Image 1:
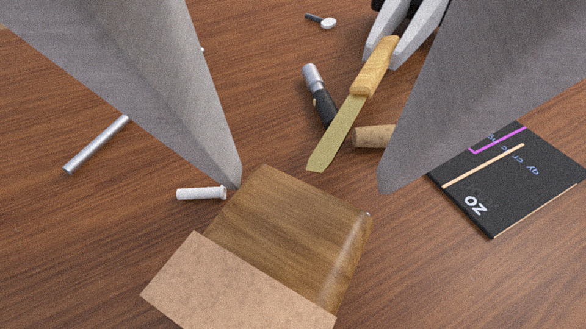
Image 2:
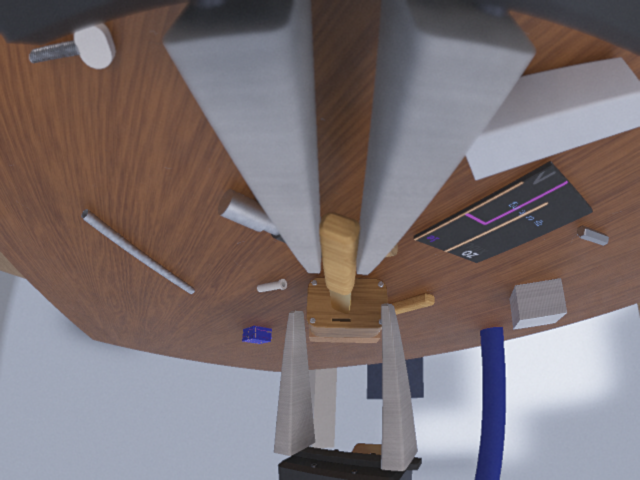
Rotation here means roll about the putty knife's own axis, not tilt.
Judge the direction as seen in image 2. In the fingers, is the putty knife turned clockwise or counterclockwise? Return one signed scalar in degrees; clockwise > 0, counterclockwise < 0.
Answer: 21

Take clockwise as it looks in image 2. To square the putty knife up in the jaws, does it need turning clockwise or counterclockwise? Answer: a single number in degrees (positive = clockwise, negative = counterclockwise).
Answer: -21

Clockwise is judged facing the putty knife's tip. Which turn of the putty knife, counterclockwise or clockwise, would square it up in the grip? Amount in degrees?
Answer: clockwise, 21 degrees

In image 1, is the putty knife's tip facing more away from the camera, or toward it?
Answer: toward

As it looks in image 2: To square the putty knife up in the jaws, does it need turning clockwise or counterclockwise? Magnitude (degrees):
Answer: counterclockwise, 21 degrees
